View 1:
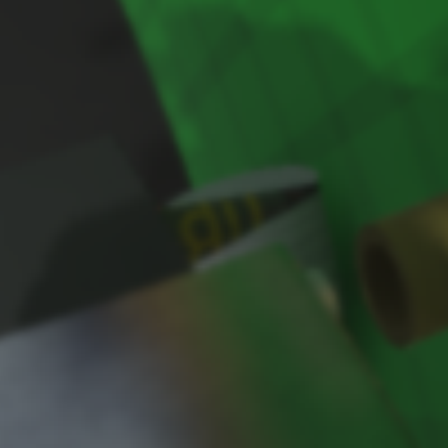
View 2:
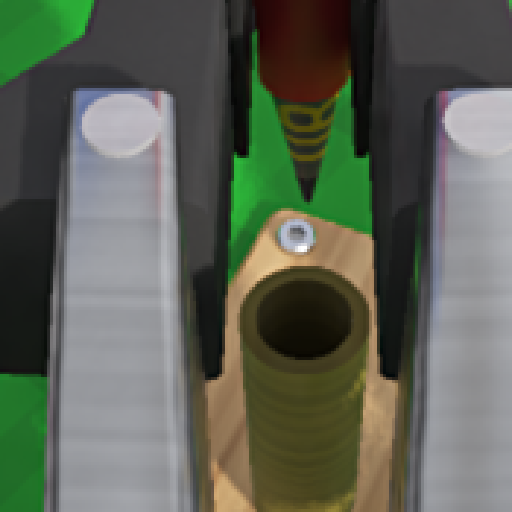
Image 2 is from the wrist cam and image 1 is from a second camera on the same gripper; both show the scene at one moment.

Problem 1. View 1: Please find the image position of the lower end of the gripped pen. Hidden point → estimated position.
[319, 186]
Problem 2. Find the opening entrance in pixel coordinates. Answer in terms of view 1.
[384, 286]
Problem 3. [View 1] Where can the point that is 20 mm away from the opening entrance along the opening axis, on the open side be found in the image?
[204, 355]
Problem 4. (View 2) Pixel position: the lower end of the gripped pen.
[308, 199]
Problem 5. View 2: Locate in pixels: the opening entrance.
[304, 318]
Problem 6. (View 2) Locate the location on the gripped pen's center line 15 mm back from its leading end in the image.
[305, 95]
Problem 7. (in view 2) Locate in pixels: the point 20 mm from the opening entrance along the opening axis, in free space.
[305, 184]
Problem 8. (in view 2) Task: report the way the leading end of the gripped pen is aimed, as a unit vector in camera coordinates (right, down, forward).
[0.02, 0.76, 0.65]
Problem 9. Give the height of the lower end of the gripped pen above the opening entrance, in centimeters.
0.02
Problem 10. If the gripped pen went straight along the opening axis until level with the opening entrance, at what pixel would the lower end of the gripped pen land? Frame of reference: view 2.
[308, 200]
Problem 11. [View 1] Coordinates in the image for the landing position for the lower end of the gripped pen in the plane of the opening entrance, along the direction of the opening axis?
[320, 185]
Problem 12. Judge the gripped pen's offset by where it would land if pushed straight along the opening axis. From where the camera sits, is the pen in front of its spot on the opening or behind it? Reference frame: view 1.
behind
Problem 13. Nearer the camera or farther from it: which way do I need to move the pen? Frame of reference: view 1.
Nearer the camera.
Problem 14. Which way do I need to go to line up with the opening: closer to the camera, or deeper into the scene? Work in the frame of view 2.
Closer to the camera.
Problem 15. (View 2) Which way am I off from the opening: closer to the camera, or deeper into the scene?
Deeper into the scene.
